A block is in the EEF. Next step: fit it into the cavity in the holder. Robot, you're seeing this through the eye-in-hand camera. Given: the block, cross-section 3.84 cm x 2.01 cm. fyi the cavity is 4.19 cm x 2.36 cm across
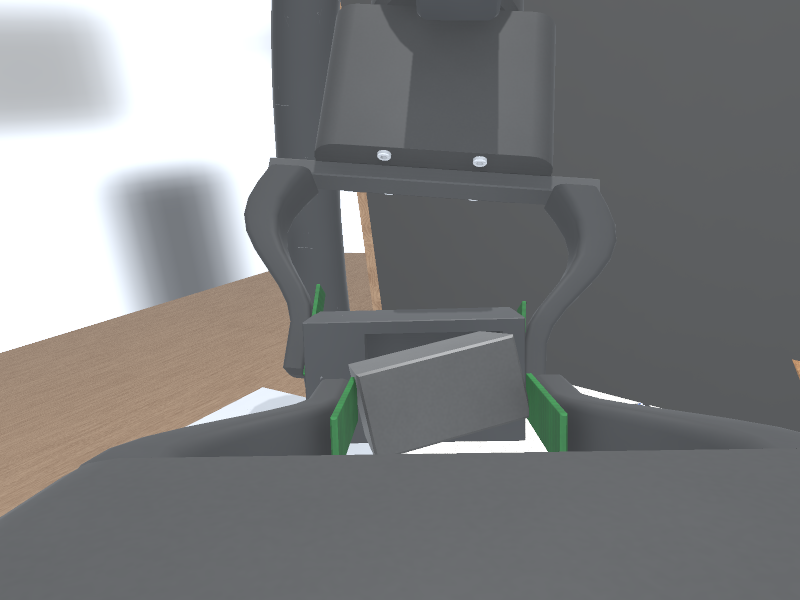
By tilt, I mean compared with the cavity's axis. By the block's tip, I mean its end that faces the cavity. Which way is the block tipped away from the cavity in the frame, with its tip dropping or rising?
dropping

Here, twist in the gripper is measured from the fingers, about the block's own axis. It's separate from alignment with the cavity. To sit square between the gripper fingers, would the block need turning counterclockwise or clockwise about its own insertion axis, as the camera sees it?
Clockwise

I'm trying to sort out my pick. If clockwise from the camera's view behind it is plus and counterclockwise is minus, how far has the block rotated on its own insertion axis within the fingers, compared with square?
-12.0°

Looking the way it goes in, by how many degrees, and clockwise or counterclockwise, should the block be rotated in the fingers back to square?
It should be rotated 12.0° clockwise back to square.

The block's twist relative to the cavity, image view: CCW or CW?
CCW

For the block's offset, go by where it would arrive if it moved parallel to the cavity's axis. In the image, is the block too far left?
Yes

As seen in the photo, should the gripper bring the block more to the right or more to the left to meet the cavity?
It should bring it more to the right.

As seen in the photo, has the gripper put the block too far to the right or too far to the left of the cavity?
It has put it too far to the left.

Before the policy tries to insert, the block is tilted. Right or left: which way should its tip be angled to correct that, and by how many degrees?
Right, 11.1 degrees
